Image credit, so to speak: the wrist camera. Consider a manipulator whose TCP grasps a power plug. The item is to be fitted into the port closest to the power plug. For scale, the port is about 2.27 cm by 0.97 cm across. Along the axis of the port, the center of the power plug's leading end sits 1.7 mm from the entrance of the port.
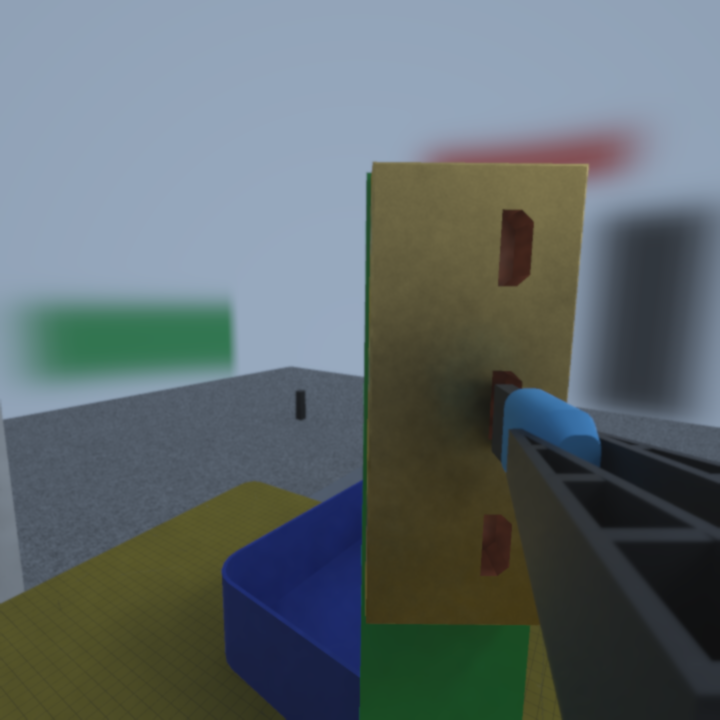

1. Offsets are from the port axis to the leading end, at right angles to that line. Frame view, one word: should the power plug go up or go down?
up
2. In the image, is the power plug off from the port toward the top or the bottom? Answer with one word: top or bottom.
bottom
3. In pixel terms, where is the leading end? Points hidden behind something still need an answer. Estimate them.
(507, 417)
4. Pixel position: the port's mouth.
(505, 405)
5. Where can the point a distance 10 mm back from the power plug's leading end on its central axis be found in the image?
(519, 427)
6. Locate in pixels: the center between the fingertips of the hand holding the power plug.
(547, 452)
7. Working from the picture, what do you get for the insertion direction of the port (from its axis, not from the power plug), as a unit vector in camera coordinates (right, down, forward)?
[0.00, -0.15, 0.99]
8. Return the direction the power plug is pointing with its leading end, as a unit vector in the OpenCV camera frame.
[0.00, -0.15, 0.99]
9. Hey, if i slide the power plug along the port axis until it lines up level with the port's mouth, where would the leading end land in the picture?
(505, 416)
